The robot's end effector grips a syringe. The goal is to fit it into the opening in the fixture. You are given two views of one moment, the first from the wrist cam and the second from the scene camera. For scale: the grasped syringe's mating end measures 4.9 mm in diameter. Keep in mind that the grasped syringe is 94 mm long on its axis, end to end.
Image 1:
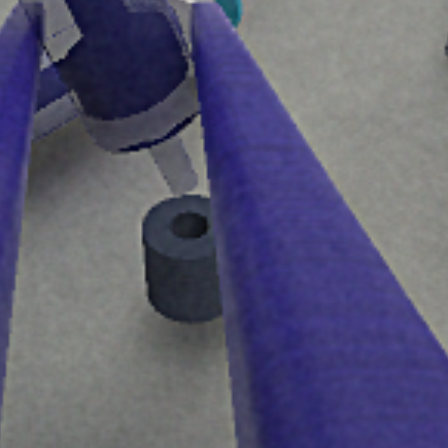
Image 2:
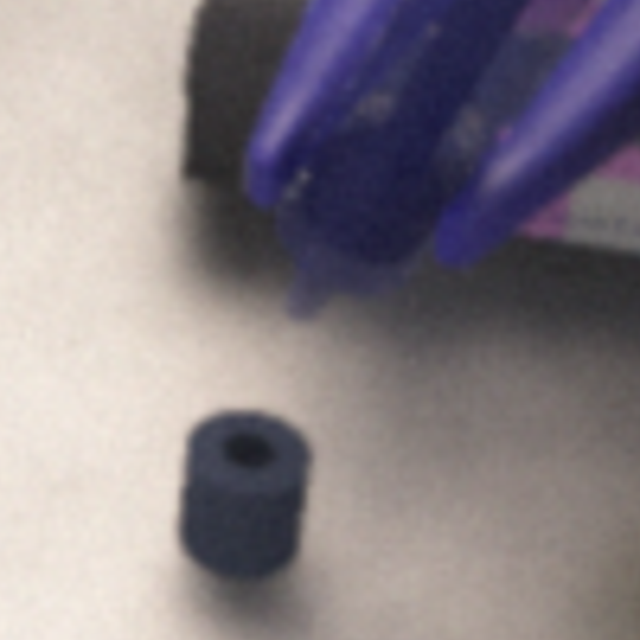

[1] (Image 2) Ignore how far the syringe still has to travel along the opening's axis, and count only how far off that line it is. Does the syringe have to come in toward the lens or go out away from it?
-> in
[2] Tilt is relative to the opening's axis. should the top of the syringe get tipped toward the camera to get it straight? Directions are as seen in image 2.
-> no
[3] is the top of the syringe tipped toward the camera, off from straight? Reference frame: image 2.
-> yes
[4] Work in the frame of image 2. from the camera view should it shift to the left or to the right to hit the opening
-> to the left
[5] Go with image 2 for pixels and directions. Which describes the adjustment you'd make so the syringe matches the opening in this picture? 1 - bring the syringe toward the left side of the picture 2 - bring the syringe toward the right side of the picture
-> 1
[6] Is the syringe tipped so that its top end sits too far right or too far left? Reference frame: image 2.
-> right
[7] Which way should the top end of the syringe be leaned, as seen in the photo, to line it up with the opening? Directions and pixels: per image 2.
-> Left
